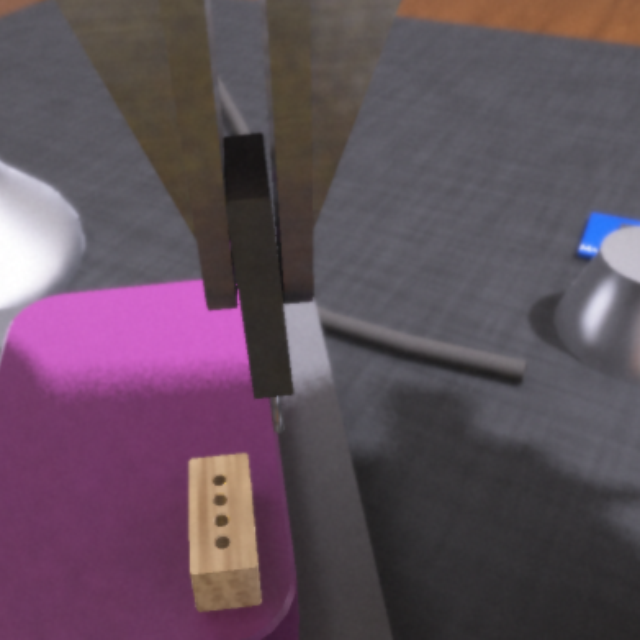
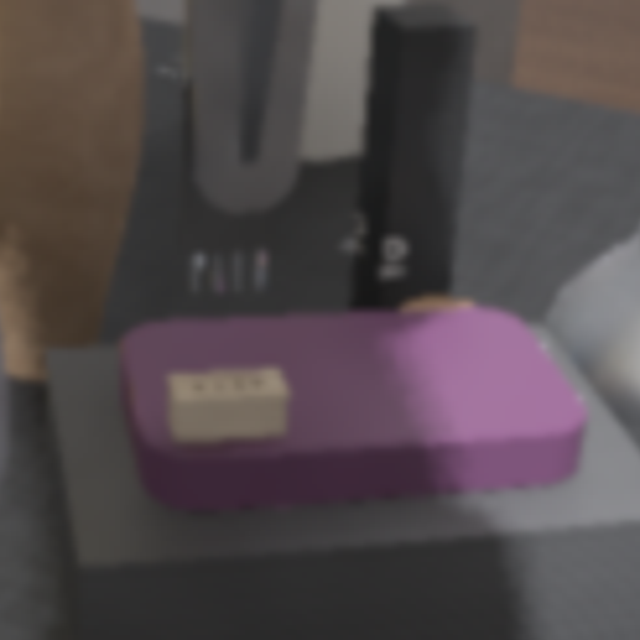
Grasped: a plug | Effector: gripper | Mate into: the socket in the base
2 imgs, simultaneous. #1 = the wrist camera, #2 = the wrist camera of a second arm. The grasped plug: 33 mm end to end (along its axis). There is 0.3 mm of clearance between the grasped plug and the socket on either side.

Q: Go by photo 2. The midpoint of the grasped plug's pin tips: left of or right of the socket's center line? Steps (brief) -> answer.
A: Lower end at [226, 289], socket at [228, 384]
Gap along the axis ≈ 22.3 mm
Pushed straight in, it lands at [222, 410]
Its miss has a component of 4.8 px left
Scale that way ≈ 5.9 px/mm
Offset = 4.8 / 5.9 = 0.8 mm
Answer: left
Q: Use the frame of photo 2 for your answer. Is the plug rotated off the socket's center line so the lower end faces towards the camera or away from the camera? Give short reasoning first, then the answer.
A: If it were straight, the plug would be seen about 65° from end-on
It's seen about 67° from end-on
Its upper end leans 67 - 65 = 2° away from the camera, so its lower end points towards the camera
Answer: towards
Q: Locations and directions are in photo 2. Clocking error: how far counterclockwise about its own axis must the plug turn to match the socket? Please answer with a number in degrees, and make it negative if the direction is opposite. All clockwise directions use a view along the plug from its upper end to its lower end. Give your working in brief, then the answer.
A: Across its lower end, its midline runs from [190, 290] to [262, 288]
Matched to the socket, that would run from [190, 290] to [262, 287]
So it's rolled about 2° clockwise
Answer: 2
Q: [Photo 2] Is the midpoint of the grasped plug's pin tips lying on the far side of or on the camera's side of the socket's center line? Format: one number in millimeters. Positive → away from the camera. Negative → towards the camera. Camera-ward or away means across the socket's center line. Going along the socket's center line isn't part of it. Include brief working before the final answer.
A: Photo 2: lower end at [226, 289], socket at [228, 384]
Photo 1: lower end at [276, 397], socket at [220, 509]
Let g be the gap along the axis, d the offset away from photo 2's camera, and s the offset to the right in photo 2
s ≈ -0.8 mm
In photo 2 it looks 15.3 mm out along the axis: 0.88 g + 0.48 d = 15.3
In photo 1 it looks 8.6 mm across the axis (right is positive): -0.97 d + 0.25 s = 8.6
Solving: g = 22.3 mm, d = -9.1 mm
Answer: -9.1
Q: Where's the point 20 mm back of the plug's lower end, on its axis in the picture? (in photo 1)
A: [258, 265]
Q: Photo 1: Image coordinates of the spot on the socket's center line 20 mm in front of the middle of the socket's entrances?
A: [206, 404]
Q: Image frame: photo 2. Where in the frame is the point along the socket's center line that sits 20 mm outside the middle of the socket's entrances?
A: [232, 278]
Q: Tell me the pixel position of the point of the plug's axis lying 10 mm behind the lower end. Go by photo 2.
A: [228, 231]
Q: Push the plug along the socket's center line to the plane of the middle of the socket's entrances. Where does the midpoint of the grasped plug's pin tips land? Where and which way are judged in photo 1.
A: [285, 517]
